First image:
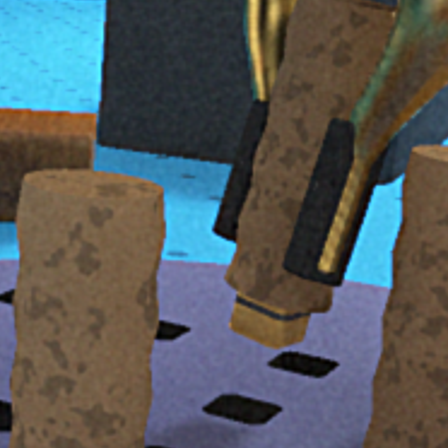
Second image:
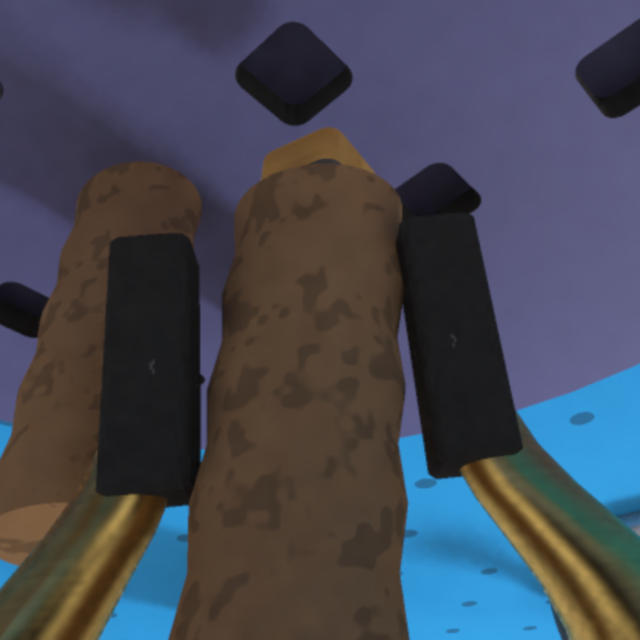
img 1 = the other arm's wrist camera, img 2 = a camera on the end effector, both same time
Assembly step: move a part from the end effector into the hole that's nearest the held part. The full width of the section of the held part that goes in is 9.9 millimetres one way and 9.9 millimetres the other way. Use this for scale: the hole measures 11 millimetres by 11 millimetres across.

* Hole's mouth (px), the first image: [242, 409]
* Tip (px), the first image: [265, 334]
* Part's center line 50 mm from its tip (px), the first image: [350, 20]
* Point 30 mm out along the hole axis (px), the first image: [262, 228]
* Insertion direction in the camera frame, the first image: [-0.05, 0.93, 0.36]
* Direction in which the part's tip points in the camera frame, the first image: [-0.18, 0.90, 0.39]
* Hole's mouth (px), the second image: [294, 77]
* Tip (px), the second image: [321, 167]
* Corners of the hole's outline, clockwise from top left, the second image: [226, 75], [293, 13], [360, 78], [294, 132]
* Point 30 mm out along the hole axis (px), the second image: [292, 264]
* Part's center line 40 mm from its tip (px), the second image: [295, 539]
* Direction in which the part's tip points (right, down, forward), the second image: [0.02, -0.82, 0.57]
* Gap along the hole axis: 12 mm
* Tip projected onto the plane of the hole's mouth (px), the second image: [319, 106]
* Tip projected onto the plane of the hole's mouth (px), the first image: [258, 401]
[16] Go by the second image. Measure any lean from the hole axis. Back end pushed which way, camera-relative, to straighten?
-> Toward the camera.
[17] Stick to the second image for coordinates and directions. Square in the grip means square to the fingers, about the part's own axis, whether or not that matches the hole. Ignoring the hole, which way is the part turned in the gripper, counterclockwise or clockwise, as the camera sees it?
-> It's turned counterclockwise in the gripper.
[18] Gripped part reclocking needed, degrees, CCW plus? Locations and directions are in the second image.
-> -32°
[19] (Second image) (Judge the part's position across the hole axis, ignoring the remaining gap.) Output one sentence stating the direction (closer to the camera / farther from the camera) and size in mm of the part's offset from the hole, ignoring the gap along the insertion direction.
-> The part is 4 mm farther from the camera.
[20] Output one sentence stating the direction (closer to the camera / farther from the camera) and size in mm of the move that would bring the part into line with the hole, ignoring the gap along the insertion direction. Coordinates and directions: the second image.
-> Move it 4 mm closer to the camera.
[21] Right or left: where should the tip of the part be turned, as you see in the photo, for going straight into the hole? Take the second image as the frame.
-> left
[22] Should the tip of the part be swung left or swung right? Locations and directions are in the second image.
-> It should be swung left.
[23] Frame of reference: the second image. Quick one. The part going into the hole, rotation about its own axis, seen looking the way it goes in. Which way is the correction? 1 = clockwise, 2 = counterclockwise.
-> 2
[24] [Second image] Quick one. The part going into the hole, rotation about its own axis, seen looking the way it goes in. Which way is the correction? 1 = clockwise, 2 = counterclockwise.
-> 2
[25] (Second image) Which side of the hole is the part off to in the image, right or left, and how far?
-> Right, 3 mm
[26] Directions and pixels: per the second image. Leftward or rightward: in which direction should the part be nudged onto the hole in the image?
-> Leftward
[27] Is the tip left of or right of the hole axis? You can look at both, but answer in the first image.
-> Right
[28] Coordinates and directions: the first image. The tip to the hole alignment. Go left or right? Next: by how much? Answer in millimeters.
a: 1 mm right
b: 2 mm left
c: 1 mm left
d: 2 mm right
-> b
